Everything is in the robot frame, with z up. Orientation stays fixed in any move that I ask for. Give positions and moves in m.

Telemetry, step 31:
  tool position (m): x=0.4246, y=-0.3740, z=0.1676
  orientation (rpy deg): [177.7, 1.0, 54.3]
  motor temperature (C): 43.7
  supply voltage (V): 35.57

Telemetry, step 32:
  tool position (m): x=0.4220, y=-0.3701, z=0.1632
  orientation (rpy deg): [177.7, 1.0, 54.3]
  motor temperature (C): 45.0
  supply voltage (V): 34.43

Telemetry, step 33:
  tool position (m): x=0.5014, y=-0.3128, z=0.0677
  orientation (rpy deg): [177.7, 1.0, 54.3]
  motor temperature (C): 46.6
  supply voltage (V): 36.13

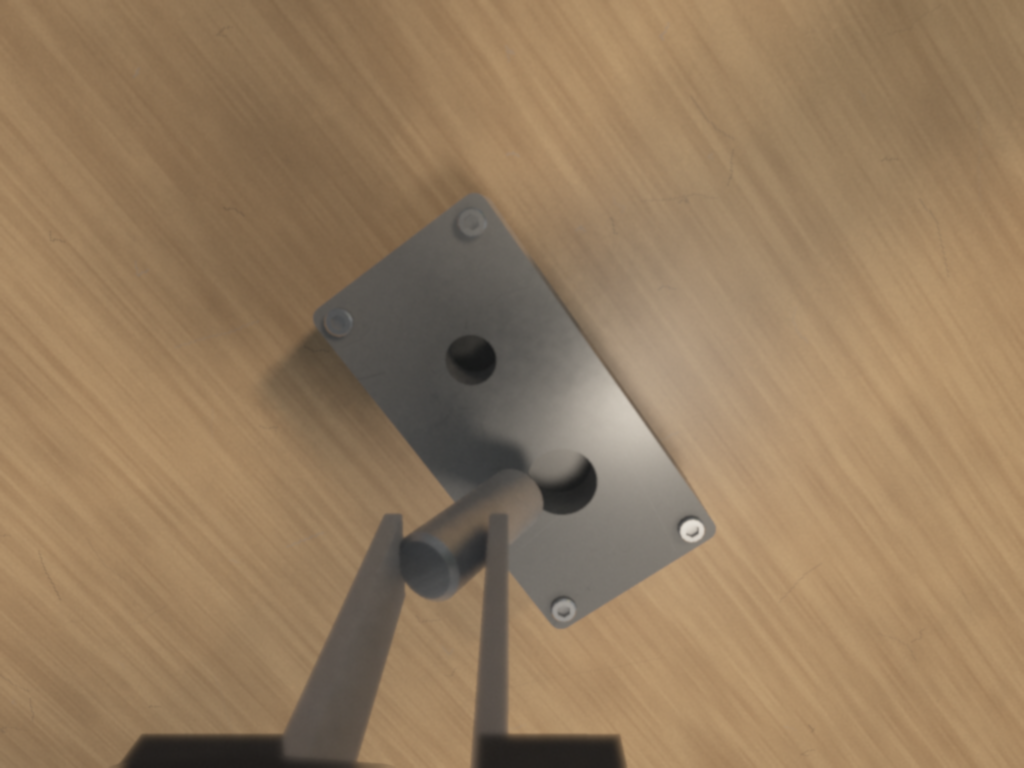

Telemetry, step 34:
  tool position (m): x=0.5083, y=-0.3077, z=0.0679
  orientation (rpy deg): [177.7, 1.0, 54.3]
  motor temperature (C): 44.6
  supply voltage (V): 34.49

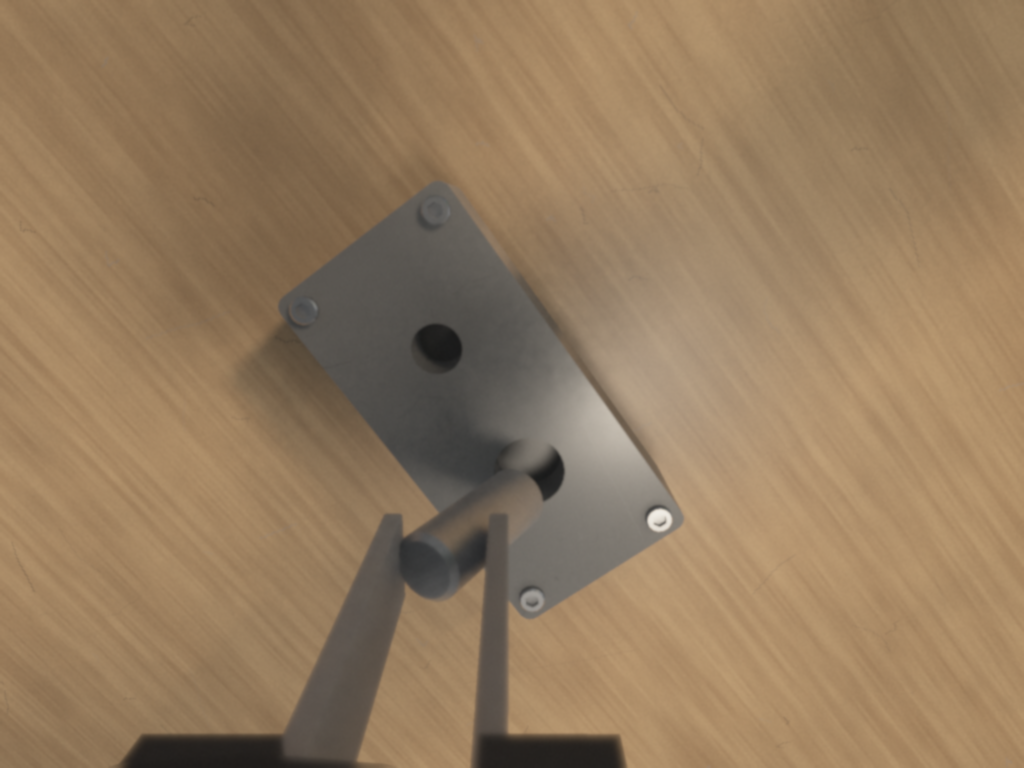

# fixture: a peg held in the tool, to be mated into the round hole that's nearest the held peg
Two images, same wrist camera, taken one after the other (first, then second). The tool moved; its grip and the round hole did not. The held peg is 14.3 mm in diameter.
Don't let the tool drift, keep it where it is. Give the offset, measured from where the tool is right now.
x=0.0000, y=0.0000, z=0.0000

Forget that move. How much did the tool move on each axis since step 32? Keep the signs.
x=0.0863, y=0.0624, z=-0.0953

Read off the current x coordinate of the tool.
0.5083 m
